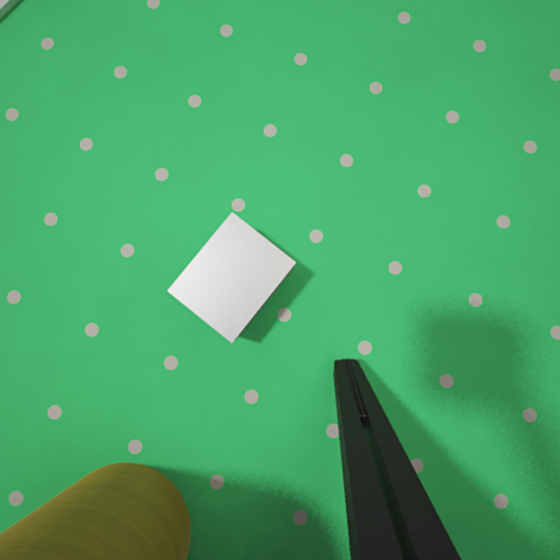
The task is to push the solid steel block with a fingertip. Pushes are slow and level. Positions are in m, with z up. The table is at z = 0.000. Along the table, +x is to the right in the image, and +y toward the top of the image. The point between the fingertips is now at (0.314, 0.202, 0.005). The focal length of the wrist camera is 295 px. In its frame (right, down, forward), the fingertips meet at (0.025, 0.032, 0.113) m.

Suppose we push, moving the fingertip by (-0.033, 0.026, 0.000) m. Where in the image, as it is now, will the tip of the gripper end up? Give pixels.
(257, 295)

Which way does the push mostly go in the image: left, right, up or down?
left

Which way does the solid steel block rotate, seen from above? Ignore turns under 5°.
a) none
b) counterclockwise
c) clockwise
a

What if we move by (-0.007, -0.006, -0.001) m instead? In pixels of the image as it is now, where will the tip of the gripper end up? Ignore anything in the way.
(326, 378)

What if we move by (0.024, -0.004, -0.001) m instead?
(404, 373)
